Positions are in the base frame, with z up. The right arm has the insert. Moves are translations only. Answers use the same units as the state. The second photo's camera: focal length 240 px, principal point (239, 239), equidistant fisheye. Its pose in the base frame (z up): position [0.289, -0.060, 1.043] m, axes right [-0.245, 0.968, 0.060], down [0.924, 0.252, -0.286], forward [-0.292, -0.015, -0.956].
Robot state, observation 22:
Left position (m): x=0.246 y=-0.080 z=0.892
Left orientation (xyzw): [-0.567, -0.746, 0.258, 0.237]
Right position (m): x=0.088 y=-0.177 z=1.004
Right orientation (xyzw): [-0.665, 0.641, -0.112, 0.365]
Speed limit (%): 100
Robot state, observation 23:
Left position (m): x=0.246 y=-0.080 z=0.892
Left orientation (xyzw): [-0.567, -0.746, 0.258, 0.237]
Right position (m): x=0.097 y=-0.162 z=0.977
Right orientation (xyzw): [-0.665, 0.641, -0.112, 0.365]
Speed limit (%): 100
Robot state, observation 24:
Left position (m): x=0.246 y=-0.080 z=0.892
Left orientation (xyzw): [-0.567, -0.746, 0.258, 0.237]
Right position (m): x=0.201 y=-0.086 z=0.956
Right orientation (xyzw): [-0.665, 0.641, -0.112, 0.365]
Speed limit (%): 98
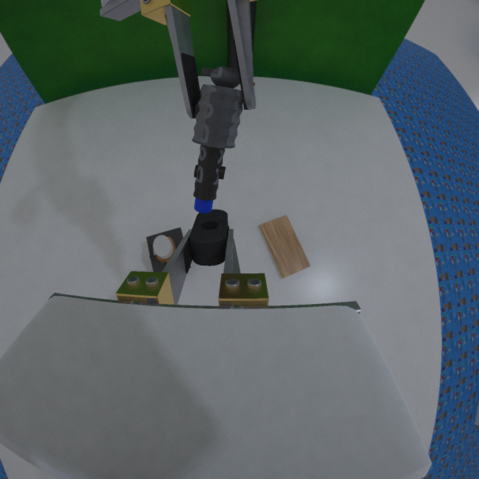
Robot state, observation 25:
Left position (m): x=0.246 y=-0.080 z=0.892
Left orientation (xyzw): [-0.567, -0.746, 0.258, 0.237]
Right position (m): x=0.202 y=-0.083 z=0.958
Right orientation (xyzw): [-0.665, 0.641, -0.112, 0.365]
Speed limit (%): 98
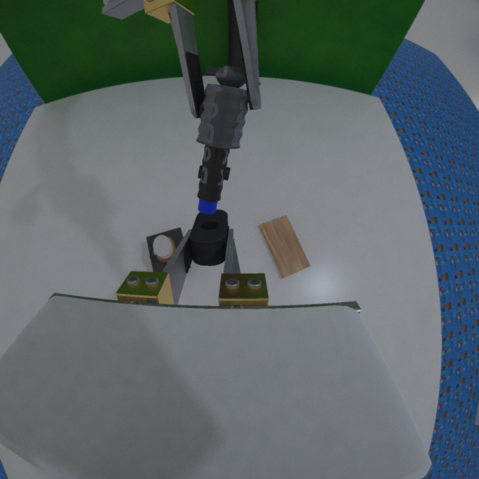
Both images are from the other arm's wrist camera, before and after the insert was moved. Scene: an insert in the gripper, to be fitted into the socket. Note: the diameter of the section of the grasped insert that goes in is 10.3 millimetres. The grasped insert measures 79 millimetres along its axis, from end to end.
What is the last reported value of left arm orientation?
[-0.567, -0.746, 0.258, 0.237]
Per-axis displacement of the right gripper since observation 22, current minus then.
x=0.114 y=0.094 z=-0.046
